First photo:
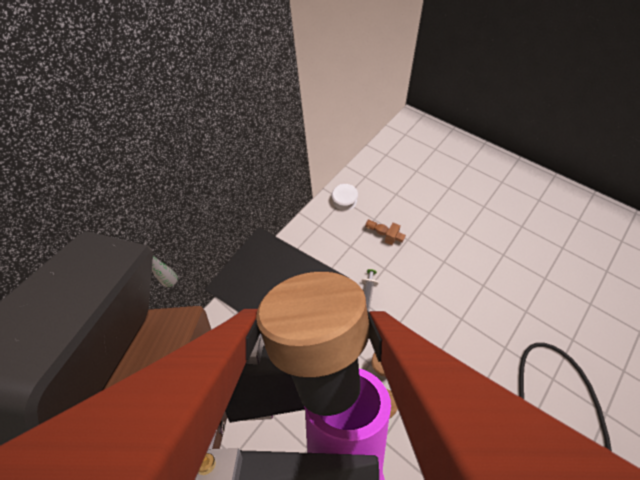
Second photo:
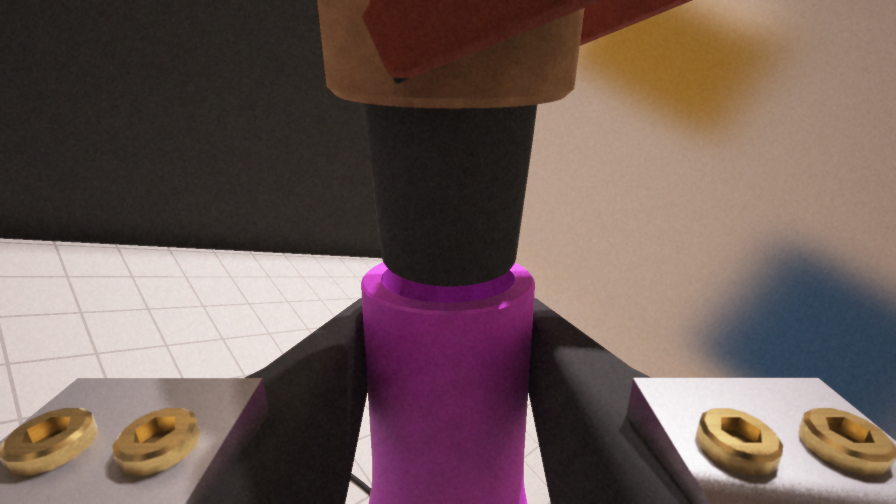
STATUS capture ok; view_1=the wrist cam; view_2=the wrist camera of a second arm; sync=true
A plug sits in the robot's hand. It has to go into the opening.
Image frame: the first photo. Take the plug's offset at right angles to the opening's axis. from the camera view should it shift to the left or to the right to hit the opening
to the right

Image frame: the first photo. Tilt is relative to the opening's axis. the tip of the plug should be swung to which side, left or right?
left
